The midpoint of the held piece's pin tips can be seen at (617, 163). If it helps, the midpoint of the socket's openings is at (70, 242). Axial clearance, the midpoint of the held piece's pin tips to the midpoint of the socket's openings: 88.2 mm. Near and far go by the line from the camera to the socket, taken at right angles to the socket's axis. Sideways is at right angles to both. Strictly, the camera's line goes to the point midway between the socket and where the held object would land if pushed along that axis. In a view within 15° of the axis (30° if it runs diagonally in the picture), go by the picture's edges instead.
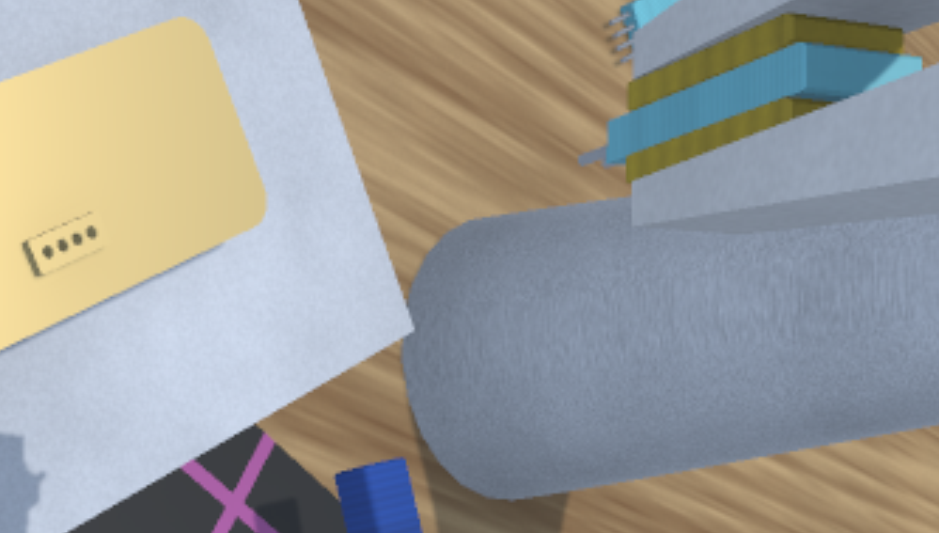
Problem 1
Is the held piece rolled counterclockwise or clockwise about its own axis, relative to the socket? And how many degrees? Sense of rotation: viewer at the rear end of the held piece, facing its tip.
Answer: 26° clockwise
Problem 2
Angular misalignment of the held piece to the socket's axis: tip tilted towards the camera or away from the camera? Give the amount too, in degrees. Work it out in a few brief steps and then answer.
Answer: If it were straight, the held piece would be seen about 53° from end-on
It's seen about 36° from end-on
Its rear end leans 53 - 36 = 17° towards the camera, so its tip points away from the camera
Answer: 17° away
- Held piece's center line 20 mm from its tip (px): (762, 110)
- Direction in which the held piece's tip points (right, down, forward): [-0.37, -0.07, 0.93]
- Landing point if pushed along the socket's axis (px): (95, 303)
